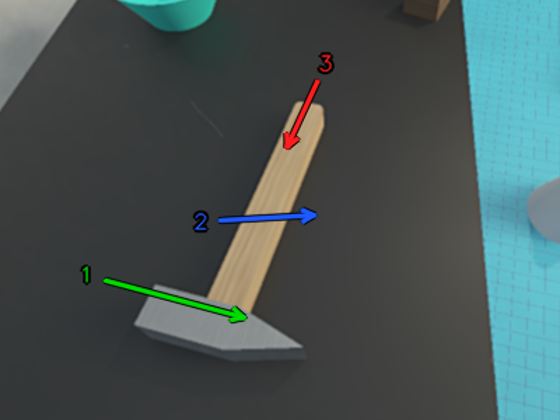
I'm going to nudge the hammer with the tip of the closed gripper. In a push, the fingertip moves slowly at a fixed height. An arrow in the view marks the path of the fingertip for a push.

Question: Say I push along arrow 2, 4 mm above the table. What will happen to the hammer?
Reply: It slides, and turns clockwise by about 35° (seen from above).
